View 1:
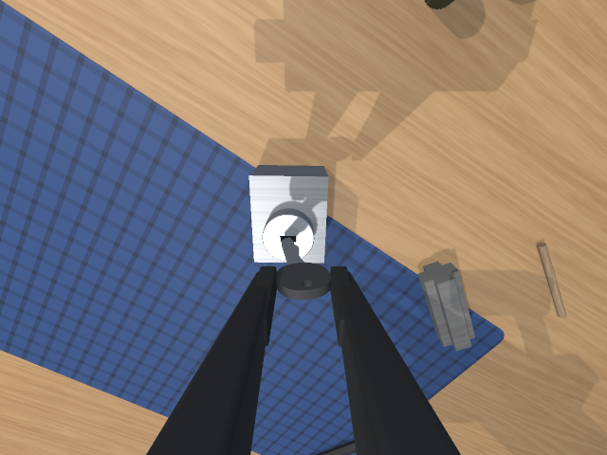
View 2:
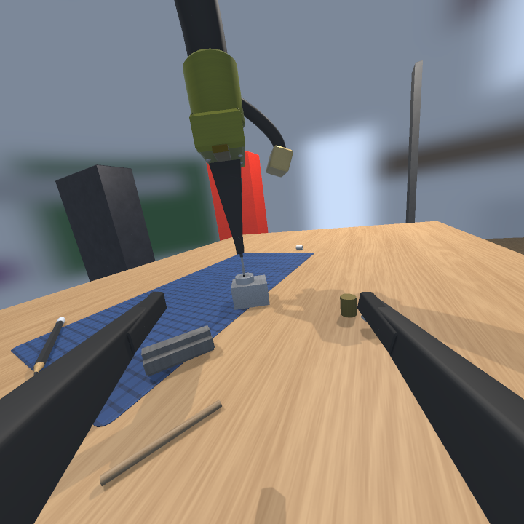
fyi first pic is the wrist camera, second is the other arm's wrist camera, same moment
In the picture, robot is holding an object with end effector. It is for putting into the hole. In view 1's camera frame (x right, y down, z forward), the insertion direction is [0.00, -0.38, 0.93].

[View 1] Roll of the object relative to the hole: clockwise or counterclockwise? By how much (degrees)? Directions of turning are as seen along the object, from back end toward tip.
1° counterclockwise
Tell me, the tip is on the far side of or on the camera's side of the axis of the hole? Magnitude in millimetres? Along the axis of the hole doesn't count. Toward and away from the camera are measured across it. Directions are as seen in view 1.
0.1 mm to the far side
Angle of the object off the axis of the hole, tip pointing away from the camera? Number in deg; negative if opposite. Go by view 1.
4
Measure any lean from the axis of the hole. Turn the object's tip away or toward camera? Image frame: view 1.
toward
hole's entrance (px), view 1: (288, 238)
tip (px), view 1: (288, 240)
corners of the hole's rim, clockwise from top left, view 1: (279, 235), (296, 236), (296, 242), (280, 241)
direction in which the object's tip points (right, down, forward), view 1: [-0.20, -0.34, 0.92]
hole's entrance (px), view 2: (244, 275)
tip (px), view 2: (243, 274)
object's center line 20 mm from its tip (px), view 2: (242, 261)
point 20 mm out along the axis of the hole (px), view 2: (242, 261)
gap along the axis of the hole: 1.4 mm
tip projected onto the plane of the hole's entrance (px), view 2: (244, 275)
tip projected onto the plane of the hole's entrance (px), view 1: (288, 239)
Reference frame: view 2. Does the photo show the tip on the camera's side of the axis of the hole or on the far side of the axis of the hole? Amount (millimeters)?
0.0 mm
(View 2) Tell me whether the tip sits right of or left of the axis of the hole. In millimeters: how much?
0.1 mm left
